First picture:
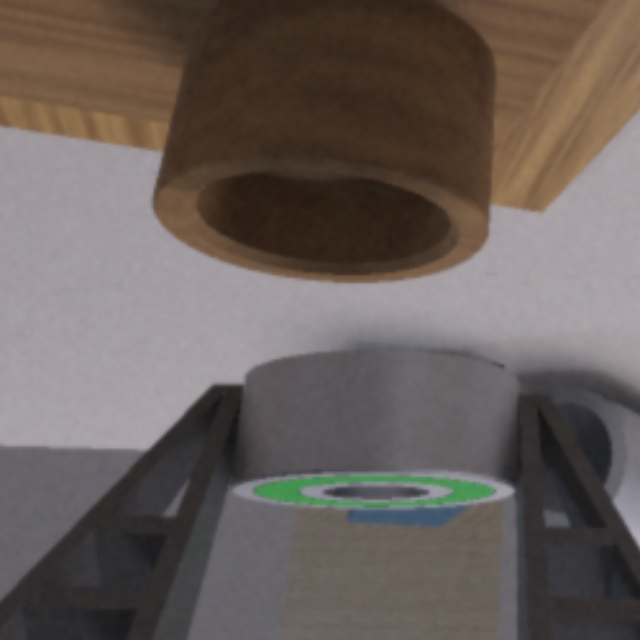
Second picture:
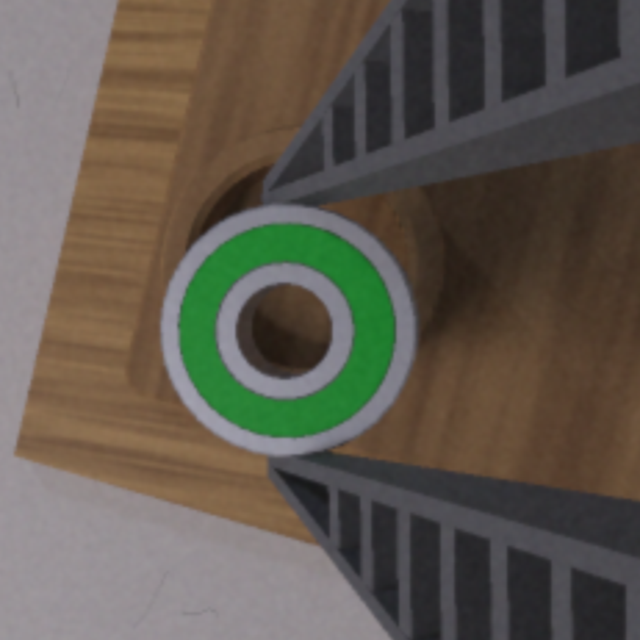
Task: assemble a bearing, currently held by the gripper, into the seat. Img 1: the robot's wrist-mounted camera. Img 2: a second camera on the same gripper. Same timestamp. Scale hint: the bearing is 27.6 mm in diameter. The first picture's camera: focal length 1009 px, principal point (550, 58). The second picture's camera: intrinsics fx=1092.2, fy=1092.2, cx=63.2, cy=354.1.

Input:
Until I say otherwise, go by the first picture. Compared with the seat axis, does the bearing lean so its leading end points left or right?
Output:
left

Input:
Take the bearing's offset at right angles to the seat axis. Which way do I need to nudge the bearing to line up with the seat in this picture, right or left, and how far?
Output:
Left, 8.2 mm

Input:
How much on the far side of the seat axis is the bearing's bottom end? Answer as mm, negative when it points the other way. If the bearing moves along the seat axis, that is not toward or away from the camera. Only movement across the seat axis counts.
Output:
-2.4

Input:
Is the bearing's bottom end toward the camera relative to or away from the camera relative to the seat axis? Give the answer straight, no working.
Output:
toward
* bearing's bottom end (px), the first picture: (383, 383)
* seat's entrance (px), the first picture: (324, 228)
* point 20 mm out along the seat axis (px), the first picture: (298, 411)
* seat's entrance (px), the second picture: (297, 264)
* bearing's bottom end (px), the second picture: (296, 327)
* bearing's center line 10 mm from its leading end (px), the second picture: (284, 330)
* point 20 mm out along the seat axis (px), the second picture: (279, 255)
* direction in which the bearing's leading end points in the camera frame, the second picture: [0.33, -0.06, 0.94]
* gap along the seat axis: 17.2 mm
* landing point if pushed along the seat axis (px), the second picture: (309, 327)
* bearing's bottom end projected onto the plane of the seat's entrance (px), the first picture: (398, 227)

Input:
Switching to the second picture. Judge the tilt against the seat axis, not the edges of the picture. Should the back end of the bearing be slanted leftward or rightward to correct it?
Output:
It should be slanted rightward.

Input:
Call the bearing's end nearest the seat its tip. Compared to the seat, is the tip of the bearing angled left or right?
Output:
Right.
